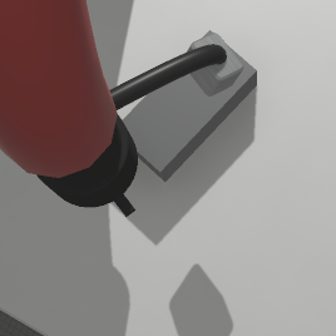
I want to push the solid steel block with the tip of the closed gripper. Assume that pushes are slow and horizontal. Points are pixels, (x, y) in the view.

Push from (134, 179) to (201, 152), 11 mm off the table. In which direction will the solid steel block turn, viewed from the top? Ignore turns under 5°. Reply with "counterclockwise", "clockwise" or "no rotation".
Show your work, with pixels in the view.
In the view, it goes mostly right.
The center of mass is at (187, 106).
The push's line passes below the center of mass.
Pushing right, below the center of mass, turns it counterclockwise.
Answer: counterclockwise
